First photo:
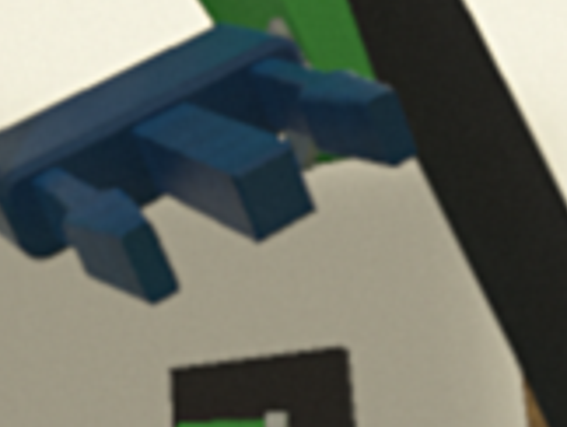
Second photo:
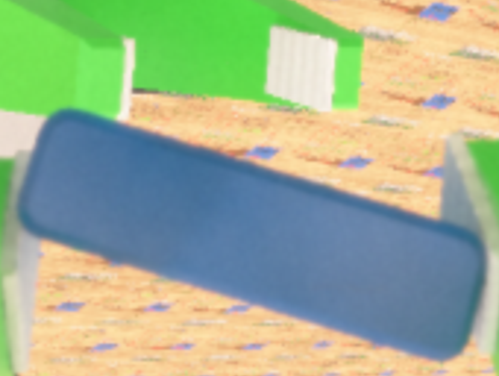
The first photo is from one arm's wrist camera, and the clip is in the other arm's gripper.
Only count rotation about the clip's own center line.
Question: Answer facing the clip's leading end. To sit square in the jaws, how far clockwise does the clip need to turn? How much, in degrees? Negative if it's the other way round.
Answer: 19

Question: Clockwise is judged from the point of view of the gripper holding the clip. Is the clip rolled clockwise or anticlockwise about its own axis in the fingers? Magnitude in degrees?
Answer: 19° clockwise

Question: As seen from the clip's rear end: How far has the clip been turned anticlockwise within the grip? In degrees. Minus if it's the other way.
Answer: -19
